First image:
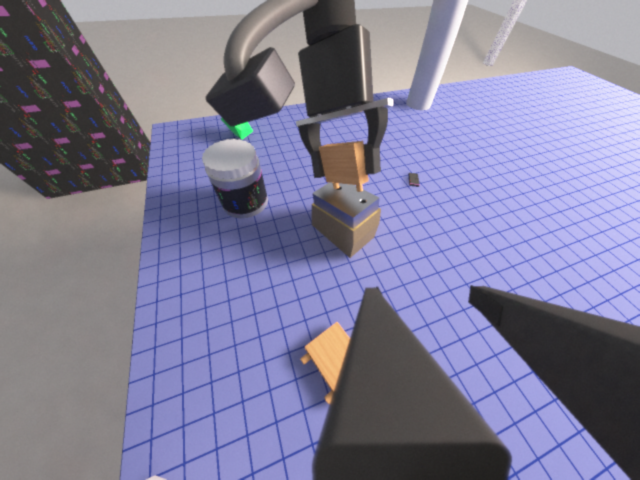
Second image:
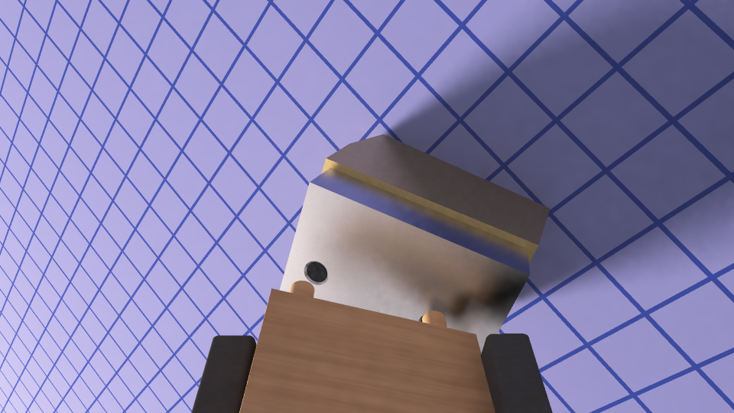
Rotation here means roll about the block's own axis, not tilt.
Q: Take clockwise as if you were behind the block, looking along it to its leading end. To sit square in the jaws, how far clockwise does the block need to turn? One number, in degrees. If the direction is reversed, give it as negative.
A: -18
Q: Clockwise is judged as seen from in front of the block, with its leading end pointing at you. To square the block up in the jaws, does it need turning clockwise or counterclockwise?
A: Clockwise
